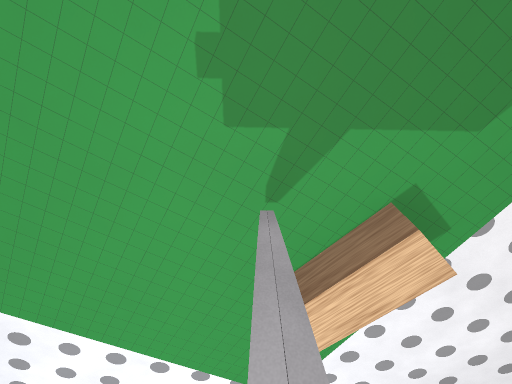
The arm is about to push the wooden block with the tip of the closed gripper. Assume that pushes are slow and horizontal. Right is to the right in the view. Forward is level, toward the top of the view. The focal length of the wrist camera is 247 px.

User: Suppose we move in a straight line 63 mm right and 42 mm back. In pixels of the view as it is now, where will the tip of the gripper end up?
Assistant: (361, 269)

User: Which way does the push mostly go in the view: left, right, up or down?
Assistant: right

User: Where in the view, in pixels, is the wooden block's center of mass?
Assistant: (347, 285)

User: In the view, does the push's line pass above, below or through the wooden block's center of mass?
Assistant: Above it

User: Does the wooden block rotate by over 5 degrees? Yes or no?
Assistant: Yes

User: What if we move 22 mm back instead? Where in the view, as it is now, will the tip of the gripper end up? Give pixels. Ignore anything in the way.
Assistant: (265, 246)

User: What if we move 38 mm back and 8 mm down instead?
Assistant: (264, 257)

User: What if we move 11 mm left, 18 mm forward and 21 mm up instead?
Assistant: (246, 209)
